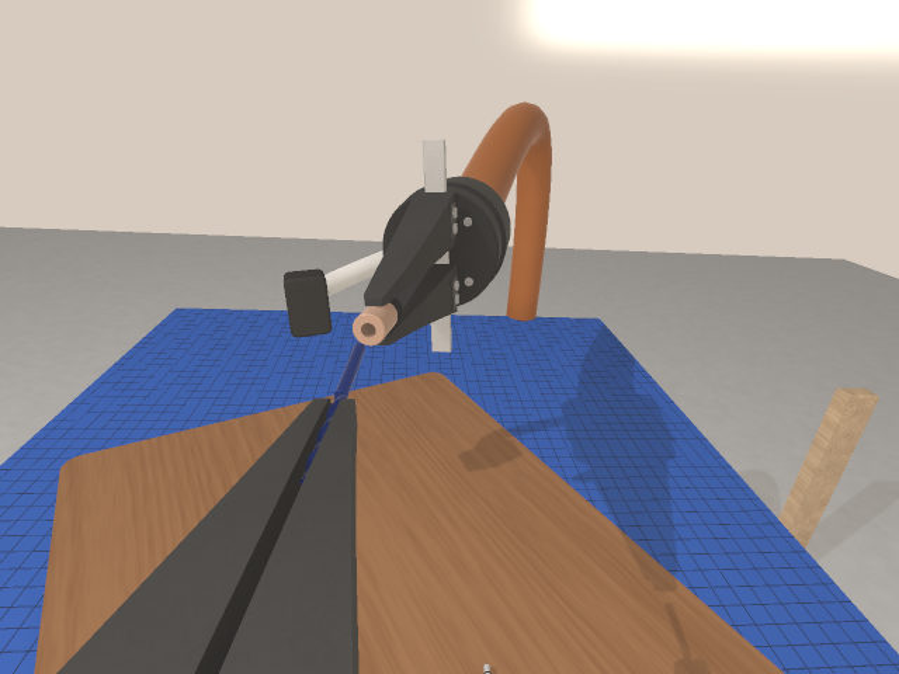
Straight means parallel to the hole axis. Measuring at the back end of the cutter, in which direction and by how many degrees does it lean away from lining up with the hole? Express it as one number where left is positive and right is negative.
-7.7°
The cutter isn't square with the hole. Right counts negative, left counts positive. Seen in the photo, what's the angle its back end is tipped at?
-7.7°
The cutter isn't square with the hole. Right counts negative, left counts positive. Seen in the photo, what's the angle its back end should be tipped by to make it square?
7.7°
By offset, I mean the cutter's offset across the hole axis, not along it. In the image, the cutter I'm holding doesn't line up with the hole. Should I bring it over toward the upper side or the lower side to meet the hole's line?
upper
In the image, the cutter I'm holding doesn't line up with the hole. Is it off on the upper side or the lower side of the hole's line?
lower
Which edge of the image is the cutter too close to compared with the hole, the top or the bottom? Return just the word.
bottom
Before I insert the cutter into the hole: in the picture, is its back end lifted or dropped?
Dropped
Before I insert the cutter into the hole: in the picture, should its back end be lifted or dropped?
Lifted
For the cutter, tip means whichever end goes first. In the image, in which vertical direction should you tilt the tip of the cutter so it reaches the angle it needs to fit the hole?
Down
